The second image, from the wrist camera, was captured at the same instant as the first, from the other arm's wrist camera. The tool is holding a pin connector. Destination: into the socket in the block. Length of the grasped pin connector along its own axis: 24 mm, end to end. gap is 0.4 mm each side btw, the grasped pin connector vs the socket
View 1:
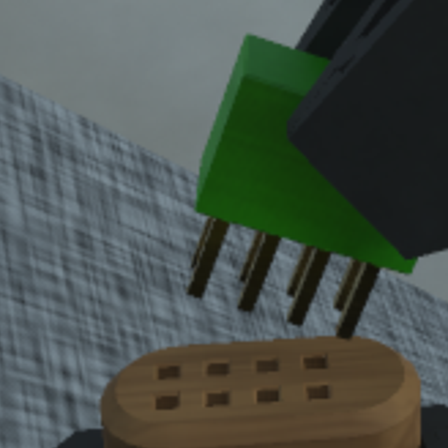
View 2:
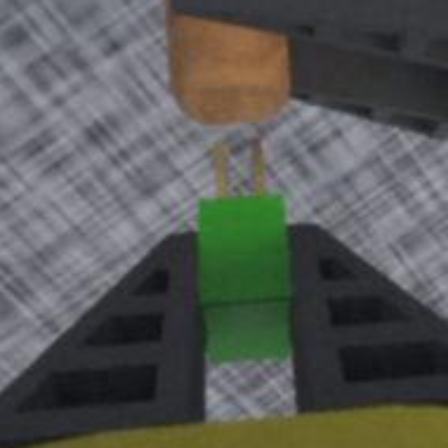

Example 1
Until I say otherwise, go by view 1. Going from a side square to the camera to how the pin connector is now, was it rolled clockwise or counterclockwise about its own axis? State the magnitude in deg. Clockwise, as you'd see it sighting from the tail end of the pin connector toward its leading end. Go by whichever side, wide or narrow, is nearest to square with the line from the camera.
11.0 degrees counterclockwise
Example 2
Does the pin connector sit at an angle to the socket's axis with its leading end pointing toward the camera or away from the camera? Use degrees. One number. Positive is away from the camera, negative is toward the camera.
-0.1
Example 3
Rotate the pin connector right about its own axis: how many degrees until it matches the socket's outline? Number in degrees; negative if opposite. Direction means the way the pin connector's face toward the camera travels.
+2.3
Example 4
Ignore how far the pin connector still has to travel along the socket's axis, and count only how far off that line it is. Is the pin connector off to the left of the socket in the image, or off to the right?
It's off to the right.
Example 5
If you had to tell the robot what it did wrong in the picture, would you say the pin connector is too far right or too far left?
I'd say it's too far right.
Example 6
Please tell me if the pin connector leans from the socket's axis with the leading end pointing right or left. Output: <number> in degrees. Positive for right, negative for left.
-20.9
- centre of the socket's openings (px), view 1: [241, 380]
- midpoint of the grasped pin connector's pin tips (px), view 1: [269, 300]
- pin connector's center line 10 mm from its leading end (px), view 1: [303, 215]
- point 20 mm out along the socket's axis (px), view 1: [232, 207]
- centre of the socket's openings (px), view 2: [235, 108]
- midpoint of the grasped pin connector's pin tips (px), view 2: [239, 168]
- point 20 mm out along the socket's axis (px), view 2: [245, 245]
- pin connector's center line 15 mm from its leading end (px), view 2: [244, 267]
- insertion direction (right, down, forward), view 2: [-0.10, -0.96, 0.28]
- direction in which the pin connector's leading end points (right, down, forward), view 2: [-0.11, -0.79, 0.60]
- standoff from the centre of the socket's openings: 9 mm
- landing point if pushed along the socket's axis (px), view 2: [234, 104]
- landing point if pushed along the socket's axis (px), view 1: [273, 377]
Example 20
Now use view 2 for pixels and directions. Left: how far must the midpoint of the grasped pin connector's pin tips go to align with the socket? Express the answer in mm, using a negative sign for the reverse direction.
0
